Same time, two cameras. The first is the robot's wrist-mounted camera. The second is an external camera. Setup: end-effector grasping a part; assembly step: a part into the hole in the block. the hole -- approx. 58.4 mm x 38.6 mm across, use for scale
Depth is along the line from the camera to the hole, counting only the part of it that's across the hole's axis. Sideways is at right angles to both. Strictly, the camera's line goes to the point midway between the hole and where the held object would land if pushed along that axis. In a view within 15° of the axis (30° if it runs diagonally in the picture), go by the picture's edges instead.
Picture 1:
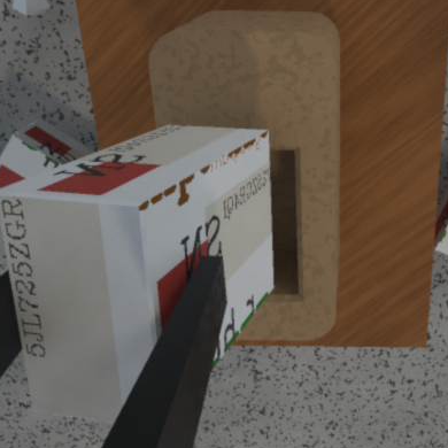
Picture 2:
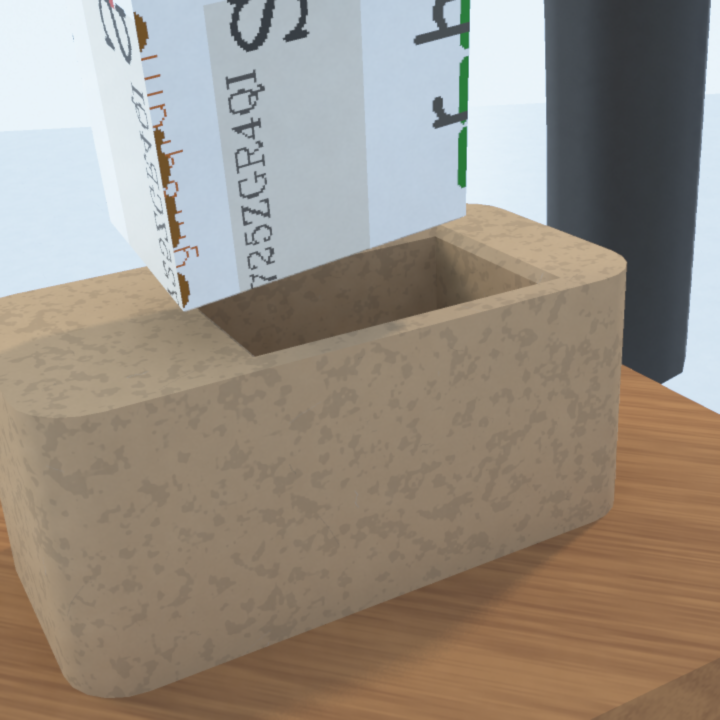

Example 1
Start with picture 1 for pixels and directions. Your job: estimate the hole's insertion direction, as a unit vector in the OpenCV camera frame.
[0.00, -0.39, 0.92]
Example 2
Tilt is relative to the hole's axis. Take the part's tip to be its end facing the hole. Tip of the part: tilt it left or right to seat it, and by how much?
Left by 13.1°
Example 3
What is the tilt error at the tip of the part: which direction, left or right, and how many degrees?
Right, 13.1°
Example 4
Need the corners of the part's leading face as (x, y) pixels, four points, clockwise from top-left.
(171, 126), (267, 131), (272, 284), (183, 275)
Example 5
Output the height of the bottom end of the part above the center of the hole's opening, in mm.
15.2 mm
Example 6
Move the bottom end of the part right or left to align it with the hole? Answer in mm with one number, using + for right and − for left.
+8.7
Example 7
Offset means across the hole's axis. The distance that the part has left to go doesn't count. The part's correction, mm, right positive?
8.7 mm
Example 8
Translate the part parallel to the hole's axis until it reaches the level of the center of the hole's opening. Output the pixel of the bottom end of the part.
(232, 189)
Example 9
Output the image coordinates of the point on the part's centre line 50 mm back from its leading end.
(140, 271)
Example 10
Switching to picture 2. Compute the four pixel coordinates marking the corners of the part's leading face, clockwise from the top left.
(116, 225), (367, 150), (460, 218), (186, 311)
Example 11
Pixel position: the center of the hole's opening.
(359, 280)
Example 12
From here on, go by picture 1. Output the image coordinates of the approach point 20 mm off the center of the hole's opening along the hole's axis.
(231, 255)
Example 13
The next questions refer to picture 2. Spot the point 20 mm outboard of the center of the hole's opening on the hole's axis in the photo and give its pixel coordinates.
(353, 177)
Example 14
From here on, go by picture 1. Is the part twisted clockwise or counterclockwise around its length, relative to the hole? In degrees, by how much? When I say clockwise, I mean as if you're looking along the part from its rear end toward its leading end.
Counterclockwise, 0.8°
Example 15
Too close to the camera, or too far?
Too close.
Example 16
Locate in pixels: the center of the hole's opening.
(242, 228)
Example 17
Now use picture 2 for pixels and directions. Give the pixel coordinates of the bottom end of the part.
(287, 221)
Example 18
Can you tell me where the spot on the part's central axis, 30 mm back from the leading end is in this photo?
(271, 58)
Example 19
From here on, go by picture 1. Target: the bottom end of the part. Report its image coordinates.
(223, 207)
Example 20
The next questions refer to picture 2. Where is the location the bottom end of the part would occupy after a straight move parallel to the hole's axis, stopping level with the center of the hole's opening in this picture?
(293, 302)
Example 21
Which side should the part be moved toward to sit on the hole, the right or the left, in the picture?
right
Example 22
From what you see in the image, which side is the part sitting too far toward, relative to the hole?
The left
